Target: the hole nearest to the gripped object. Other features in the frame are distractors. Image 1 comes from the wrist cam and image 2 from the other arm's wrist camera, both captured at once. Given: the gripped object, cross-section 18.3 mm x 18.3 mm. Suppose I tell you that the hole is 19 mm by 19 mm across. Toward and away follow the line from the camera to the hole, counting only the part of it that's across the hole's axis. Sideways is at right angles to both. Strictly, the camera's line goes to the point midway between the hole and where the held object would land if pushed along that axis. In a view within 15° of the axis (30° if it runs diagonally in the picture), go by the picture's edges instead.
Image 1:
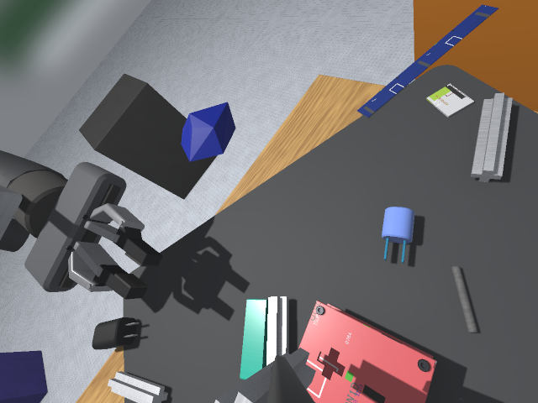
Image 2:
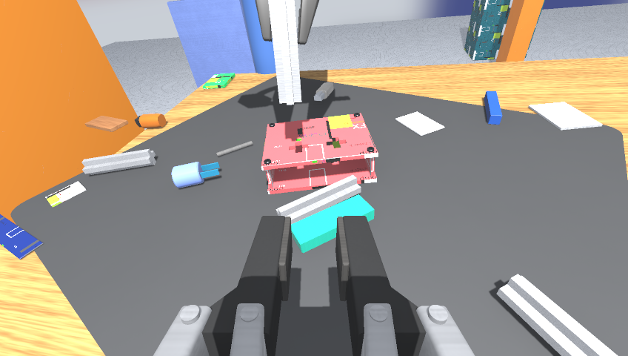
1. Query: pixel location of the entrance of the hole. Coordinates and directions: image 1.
(330, 363)
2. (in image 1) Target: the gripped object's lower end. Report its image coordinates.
(299, 366)
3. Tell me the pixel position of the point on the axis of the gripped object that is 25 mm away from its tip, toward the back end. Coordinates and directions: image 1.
(284, 380)
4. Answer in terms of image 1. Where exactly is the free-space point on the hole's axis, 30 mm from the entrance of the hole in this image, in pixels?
(317, 368)
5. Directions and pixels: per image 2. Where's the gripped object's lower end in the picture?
(290, 101)
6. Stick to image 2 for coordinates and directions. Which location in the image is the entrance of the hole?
(298, 147)
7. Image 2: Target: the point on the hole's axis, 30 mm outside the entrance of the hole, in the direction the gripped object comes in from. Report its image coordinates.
(294, 118)
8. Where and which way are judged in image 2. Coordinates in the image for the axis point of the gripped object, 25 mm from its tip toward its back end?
(287, 70)
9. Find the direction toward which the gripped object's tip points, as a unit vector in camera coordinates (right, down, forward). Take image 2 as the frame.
[0.05, 0.86, 0.50]
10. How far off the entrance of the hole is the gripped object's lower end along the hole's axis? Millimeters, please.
47.8 mm
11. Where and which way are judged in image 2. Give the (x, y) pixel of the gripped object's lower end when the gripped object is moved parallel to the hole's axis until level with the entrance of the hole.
(298, 150)
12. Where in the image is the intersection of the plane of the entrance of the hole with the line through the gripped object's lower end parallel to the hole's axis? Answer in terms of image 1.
(324, 358)
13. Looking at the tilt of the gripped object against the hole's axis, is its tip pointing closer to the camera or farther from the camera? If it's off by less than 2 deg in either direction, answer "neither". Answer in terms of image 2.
Closer
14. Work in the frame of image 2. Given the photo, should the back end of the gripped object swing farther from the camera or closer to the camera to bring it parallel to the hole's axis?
Closer
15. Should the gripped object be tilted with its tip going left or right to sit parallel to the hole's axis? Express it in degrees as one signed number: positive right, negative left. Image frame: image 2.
+4
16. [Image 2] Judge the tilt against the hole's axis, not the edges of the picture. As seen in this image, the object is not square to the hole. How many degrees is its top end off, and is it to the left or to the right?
4 degrees, to the right
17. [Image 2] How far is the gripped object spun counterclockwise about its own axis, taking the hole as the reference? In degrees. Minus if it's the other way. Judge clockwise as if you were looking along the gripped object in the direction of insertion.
0
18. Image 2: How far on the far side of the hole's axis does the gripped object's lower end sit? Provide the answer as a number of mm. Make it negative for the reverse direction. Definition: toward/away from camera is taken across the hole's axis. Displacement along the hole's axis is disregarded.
-5.1
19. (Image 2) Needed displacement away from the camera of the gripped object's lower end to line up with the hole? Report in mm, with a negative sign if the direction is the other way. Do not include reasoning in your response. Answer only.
+5.1
